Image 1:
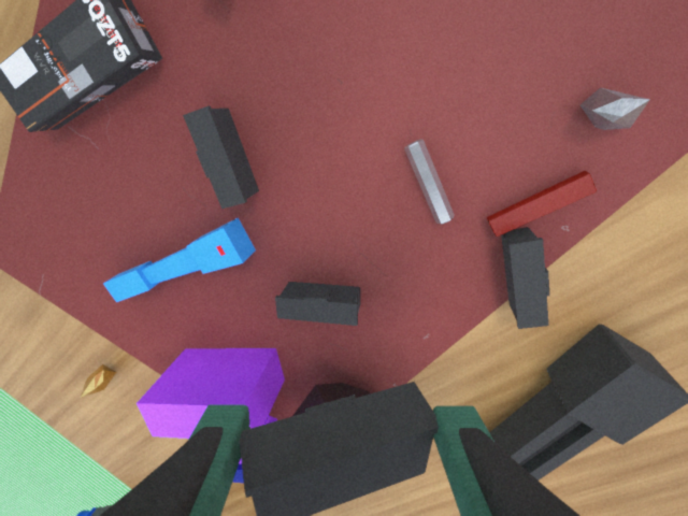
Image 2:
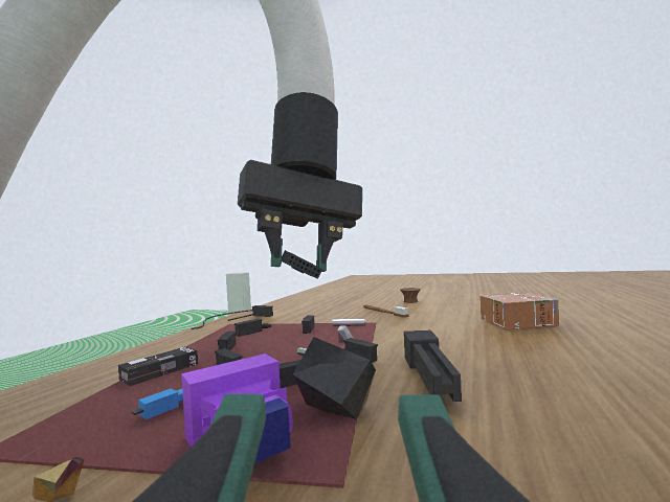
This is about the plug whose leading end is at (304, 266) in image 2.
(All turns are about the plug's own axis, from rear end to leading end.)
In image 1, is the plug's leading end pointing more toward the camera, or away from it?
Away

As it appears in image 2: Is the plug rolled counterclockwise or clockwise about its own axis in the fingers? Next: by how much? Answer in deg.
Clockwise, 19°

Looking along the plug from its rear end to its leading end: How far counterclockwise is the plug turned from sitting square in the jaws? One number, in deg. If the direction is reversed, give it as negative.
19
